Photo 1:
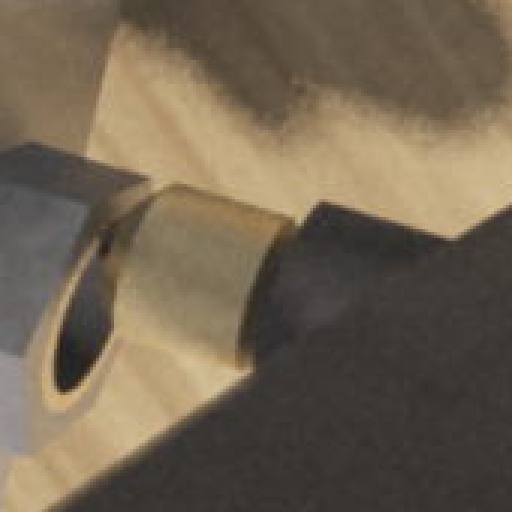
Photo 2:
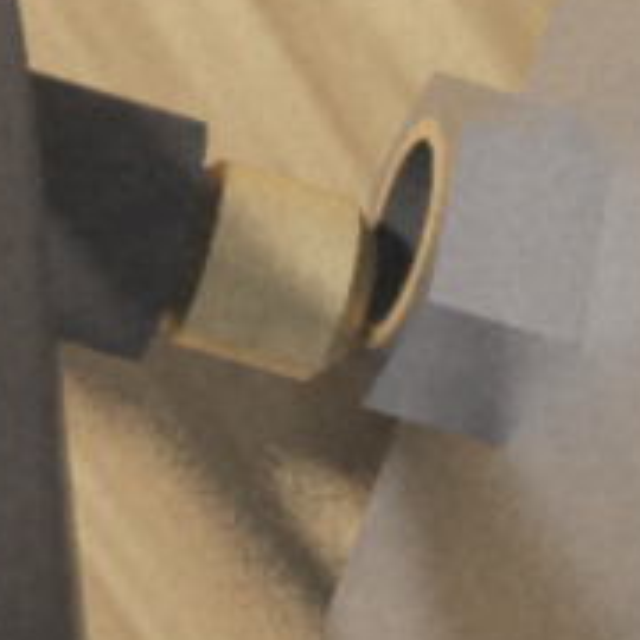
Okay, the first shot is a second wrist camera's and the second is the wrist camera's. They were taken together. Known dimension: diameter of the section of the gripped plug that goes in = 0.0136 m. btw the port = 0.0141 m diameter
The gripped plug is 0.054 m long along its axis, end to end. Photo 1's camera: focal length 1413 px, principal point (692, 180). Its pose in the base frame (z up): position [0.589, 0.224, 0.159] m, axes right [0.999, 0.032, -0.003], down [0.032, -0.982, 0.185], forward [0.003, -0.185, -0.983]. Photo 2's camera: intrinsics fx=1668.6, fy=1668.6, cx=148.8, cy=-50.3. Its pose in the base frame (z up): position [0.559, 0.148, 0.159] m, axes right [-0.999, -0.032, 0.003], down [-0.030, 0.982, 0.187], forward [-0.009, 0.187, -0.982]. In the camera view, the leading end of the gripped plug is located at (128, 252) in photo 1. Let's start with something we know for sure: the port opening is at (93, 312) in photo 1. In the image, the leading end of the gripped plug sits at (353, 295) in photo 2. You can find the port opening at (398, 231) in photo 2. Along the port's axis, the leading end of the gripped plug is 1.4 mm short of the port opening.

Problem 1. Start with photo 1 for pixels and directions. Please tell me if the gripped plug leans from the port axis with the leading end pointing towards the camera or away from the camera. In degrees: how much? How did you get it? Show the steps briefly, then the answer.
Leading end at (128, 252)
10 mm back along its center line: (244, 287)
If it were straight, that would be at (244, 287)
The difference has a component of 0.1 px away from the camera
At about 2.68 px/mm, that's 0.1 / 2.68 = 0.0 mm
Its rear end leans asin(0.0 / 10) = 0° that way
Answer: 0°
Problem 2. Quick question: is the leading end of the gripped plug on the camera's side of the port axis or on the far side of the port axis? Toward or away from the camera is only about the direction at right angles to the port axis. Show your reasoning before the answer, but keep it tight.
Photo 1: leading end at (128, 252), port at (93, 312)
Photo 2: leading end at (353, 295), port at (398, 231)
Let g be the gap along the axis, d the offset away from photo 1's camera, and s the offset downward in photo 1
s ≈ -5.6 mm
In photo 1 it looks 0.8 mm out along the axis: 0.95 g + 0.3 d + 0.01 s = 0.8
In photo 2 it looks 5.3 mm across the axis (down is positive): -0.61 d - 0.79 s = 5.3
Solving: g = 1.4 mm, d = -1.4 mm
Answer: camera's side
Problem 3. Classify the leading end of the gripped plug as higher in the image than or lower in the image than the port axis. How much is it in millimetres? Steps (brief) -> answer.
Leading end at (128, 252), port at (93, 312)
Gap along the axis ≈ 1.4 mm
Pushed straight in, it lands at (112, 247)
Its miss has a component of 67.9 px up in the image
Scale that way ≈ 12.22 px/mm
Offset = 67.9 / 12.22 = 5.6 mm
Answer: higher, 5.6 mm
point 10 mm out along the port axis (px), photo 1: (209, 347)
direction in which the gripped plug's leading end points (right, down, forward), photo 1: [-0.95, -0.29, -0.06]
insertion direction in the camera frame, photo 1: [-0.95, -0.30, -0.05]
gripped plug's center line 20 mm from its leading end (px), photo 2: (90, 216)
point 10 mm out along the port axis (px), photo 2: (266, 191)
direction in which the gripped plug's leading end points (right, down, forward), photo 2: [0.95, 0.29, 0.06]
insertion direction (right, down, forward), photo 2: [0.95, 0.30, 0.06]
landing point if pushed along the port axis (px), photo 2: (371, 300)
